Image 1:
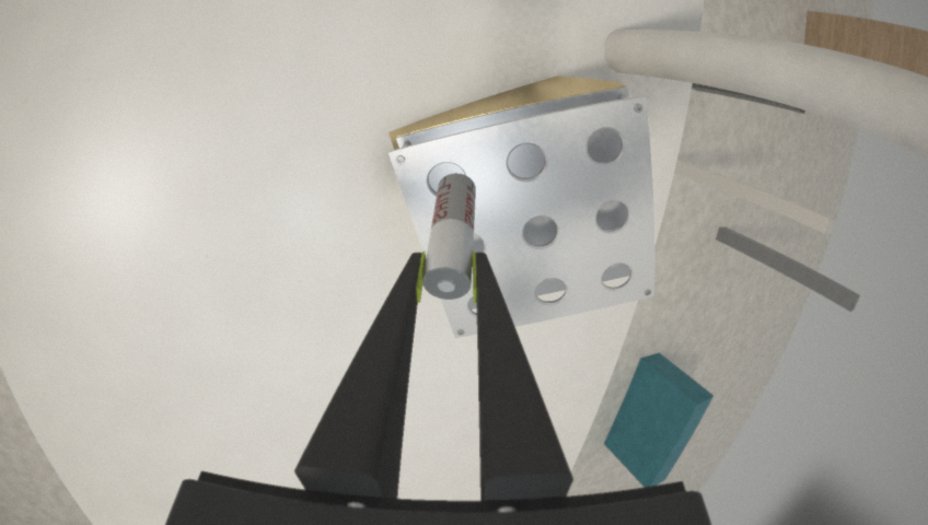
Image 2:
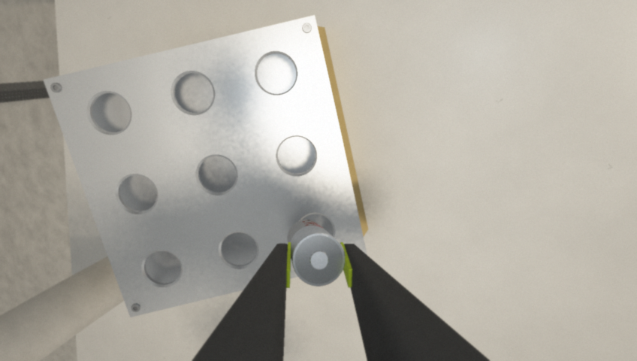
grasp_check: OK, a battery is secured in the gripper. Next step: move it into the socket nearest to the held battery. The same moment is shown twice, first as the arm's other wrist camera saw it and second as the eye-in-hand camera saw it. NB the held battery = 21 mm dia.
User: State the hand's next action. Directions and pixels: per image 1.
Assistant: Swing the battery's back end 13° closer to the camera, pivoting on its tip. Shift the battery 0.0059 m left. Then guide it straight in.
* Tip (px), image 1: [457, 188]
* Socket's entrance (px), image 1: [447, 181]
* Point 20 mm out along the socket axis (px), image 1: [445, 195]
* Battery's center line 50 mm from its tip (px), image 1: [450, 252]
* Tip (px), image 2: [305, 237]
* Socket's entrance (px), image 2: [315, 231]
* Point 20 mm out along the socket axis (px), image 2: [317, 243]
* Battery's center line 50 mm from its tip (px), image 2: [314, 251]
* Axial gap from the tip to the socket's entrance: 0.0108 m
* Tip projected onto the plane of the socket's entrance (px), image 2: [305, 231]
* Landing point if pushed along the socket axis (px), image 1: [457, 181]
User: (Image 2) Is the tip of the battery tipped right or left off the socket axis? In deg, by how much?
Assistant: Left, 4°
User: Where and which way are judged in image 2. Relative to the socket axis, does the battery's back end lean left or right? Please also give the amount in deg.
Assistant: Right, 4°
